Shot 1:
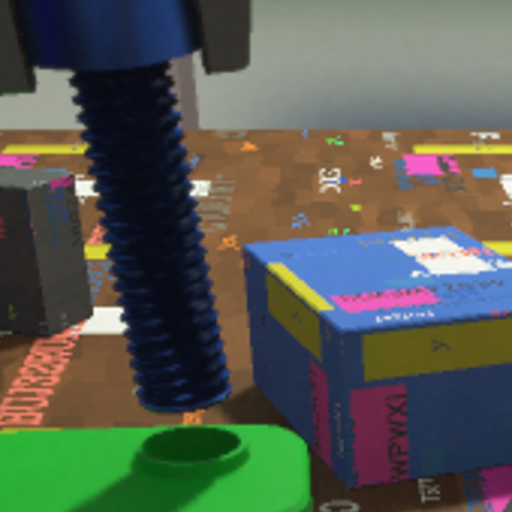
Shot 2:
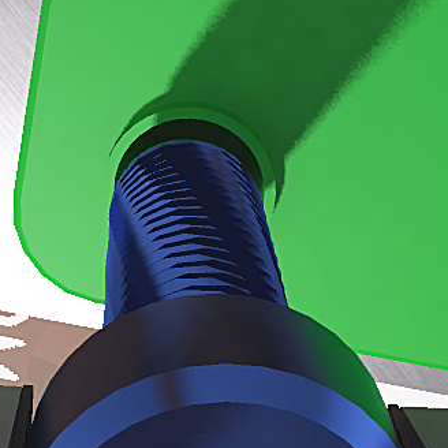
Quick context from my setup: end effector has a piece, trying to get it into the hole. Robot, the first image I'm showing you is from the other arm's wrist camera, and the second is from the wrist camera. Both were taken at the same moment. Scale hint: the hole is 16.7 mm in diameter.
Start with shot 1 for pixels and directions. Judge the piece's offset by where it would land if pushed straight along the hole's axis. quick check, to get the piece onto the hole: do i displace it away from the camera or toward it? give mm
away from the camera, 0.8 mm

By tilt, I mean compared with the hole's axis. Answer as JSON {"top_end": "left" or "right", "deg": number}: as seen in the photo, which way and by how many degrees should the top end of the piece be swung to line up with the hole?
{"top_end": "right", "deg": 4.9}

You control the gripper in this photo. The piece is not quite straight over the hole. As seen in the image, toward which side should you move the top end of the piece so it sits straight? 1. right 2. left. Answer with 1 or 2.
1

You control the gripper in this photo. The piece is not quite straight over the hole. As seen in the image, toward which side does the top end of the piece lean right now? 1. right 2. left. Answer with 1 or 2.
2
